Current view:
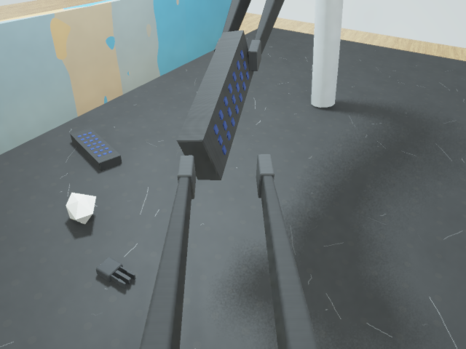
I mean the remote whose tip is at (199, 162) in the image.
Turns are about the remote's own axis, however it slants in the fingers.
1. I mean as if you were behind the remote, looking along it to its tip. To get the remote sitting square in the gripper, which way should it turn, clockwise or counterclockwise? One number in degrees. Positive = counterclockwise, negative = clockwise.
10

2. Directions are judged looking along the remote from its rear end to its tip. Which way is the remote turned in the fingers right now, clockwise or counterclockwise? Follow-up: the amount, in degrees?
clockwise, 10°

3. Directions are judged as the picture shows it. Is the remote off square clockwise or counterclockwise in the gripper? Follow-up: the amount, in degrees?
counterclockwise, 10°

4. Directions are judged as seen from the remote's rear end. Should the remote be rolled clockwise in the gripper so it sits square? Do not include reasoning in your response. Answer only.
no
